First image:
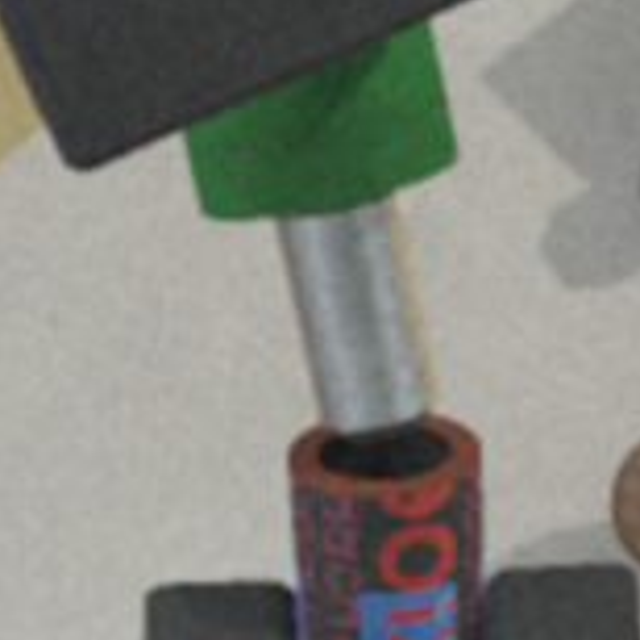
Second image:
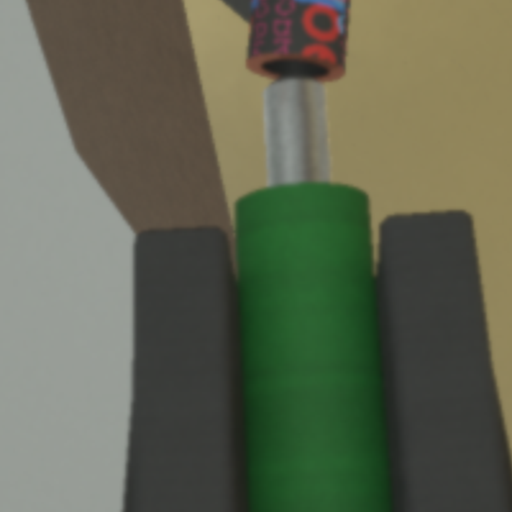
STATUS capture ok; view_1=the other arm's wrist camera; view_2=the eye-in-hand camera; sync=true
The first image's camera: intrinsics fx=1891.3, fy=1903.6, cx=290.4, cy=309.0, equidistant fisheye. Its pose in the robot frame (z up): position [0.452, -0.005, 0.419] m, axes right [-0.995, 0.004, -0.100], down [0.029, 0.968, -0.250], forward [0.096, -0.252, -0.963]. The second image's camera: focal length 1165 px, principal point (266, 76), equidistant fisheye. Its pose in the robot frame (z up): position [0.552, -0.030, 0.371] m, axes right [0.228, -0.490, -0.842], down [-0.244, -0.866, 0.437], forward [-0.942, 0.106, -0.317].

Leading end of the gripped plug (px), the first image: (383, 424)
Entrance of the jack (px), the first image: (384, 452)
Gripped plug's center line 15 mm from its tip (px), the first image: (309, 92)
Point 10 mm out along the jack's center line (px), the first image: (374, 238)
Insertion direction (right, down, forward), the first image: [0.06, 0.93, 0.36]
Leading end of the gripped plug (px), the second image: (293, 83)
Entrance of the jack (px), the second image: (295, 68)
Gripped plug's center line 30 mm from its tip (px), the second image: (315, 429)
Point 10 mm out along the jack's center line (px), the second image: (284, 180)
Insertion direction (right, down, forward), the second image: [0.10, -0.96, 0.27]
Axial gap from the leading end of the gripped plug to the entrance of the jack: 1 mm
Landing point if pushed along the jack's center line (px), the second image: (295, 68)
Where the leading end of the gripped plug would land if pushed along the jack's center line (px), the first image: (384, 452)

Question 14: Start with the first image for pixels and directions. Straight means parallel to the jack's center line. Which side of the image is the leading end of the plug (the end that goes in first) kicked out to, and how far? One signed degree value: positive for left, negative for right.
-9°

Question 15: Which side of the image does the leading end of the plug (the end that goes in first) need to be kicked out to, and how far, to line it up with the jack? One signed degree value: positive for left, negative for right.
9°

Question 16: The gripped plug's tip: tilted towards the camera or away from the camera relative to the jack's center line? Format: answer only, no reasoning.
Towards

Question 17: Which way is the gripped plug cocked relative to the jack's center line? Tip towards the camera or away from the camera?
Towards

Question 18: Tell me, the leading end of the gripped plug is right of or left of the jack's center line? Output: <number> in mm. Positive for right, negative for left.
0

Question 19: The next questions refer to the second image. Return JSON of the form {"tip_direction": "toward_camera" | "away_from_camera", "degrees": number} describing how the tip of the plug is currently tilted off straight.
{"tip_direction": "away_from_camera", "degrees": 8}
